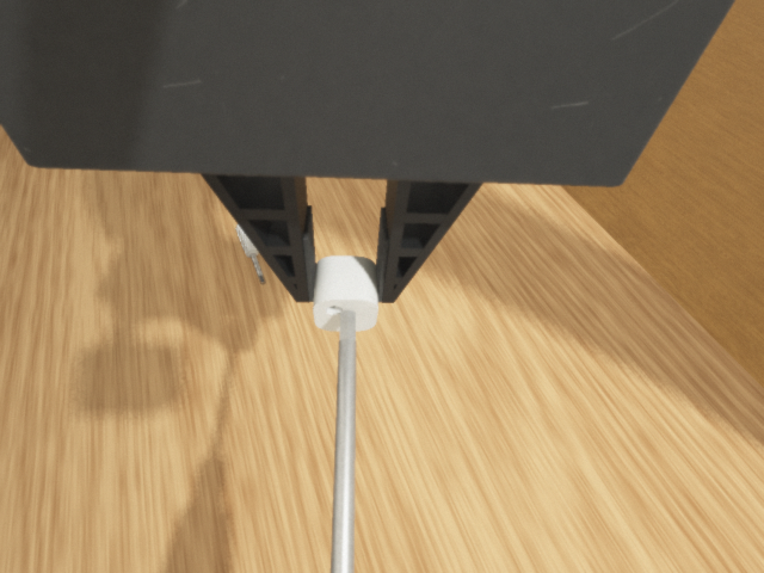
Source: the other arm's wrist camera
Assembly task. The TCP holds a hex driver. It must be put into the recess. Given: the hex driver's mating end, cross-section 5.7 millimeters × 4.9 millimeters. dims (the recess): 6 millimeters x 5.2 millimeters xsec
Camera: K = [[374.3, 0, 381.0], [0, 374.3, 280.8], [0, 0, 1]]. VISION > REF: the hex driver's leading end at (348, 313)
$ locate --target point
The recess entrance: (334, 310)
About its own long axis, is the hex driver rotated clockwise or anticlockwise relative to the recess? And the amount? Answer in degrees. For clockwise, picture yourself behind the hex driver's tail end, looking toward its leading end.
Can't tell exactly from this view: somewhere between 20° clockwise and 12° anticlockwise. A closer look or another angle would help.
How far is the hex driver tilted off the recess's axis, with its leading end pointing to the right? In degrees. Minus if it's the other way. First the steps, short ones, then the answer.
Leading end at (348, 313)
50 mm back along its center line: (344, 488)
If it were straight, that would be at (347, 488)
The difference has a component of 3.2 px to the left
At about 3.92 px/mm, that's 3.2 / 3.92 = 0.8 mm
Its tail end leans asin(0.8 / 50) = 1° that way, so its leading end points to the right
Final answer: 1
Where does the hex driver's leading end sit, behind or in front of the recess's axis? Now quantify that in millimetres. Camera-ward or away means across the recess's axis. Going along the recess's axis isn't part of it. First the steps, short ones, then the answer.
Leading end at (348, 313), recess at (334, 310)
Gap along the axis ≈ 1.7 mm
Pushed straight in, it lands at (348, 308)
Its miss has a component of 2.2 px toward the viewer
Scale that way ≈ 1.45 px/mm
Offset = 2.2 / 1.45 = 1.5 mm
Final answer: 1.5 mm in front
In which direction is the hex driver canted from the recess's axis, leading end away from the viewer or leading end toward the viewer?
Toward
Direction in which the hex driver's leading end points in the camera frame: [-0.02, -0.87, 0.50]
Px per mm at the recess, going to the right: 3.1
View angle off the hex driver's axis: 65°
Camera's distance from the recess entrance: 12.5 cm
